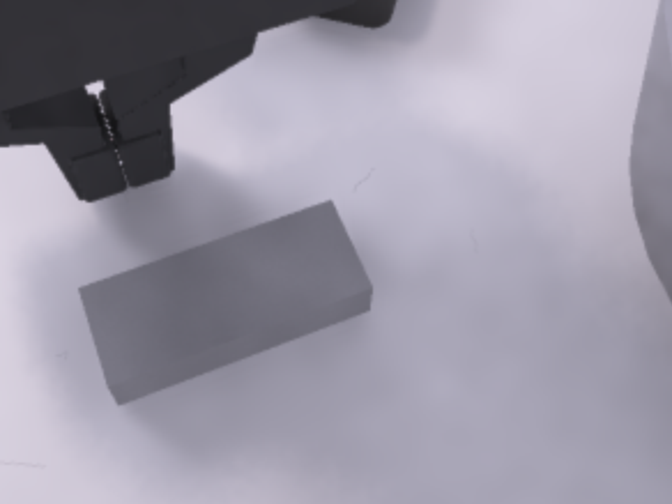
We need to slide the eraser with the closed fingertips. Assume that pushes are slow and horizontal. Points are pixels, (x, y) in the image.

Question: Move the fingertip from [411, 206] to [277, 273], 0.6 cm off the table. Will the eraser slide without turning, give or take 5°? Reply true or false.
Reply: true
